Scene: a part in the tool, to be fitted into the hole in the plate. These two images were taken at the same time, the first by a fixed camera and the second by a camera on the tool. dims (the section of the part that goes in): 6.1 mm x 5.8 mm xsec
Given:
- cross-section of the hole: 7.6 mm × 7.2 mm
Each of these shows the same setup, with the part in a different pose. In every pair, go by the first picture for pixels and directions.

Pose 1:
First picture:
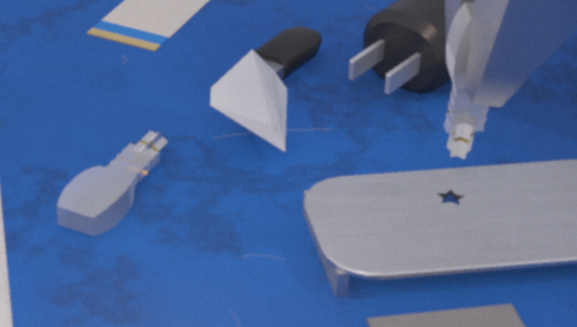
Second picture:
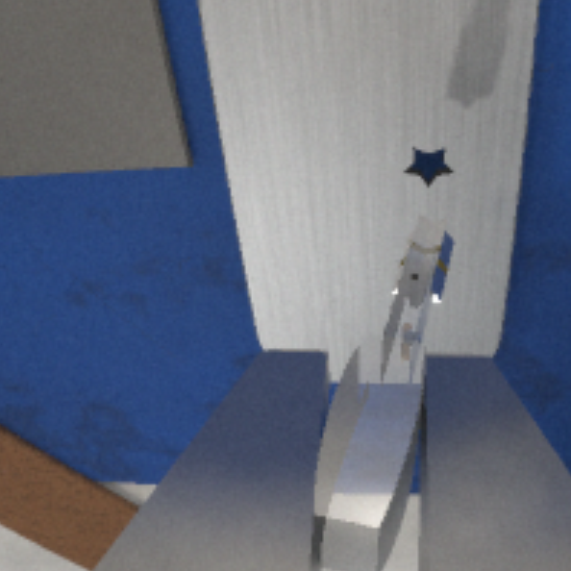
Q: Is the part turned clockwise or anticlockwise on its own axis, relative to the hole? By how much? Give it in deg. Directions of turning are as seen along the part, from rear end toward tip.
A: clockwise, 3 deg
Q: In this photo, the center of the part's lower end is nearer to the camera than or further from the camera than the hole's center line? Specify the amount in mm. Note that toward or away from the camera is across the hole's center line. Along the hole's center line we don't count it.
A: 0 mm
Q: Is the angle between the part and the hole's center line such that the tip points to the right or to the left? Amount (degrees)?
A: left, 3 deg

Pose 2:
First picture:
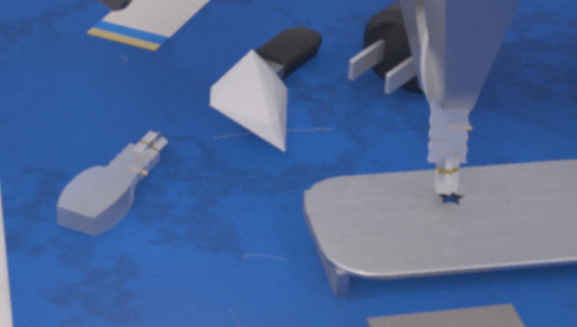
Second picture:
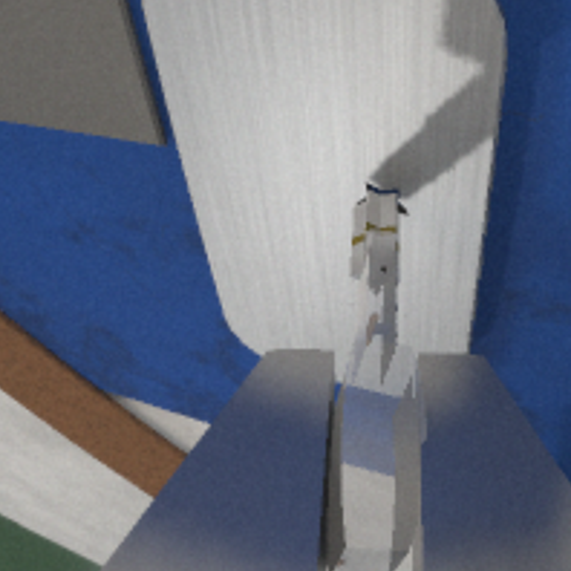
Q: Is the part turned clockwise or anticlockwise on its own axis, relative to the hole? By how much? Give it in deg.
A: clockwise, 12 deg
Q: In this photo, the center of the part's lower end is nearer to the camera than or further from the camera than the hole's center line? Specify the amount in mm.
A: nearer, 1 mm
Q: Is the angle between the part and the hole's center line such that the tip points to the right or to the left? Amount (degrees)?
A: right, 5 deg

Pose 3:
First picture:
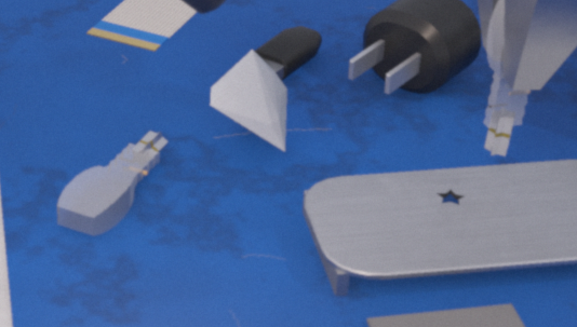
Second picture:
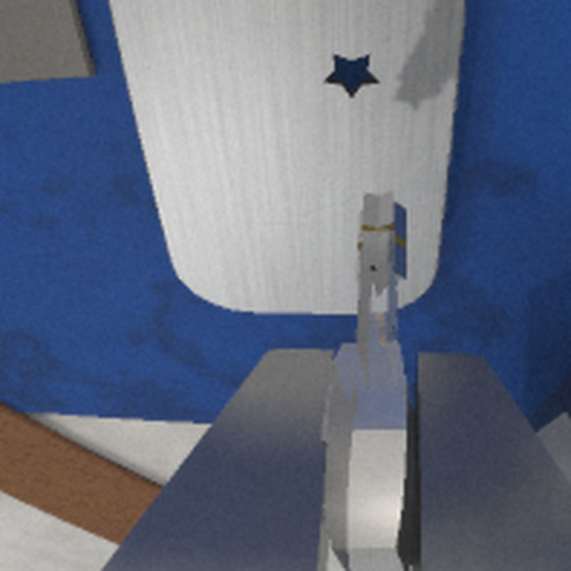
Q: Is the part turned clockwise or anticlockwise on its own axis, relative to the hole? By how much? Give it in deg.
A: anticlockwise, 9 deg
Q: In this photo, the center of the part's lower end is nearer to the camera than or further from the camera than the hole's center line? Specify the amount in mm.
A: further, 9 mm
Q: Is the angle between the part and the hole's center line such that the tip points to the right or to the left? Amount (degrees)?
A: left, 3 deg
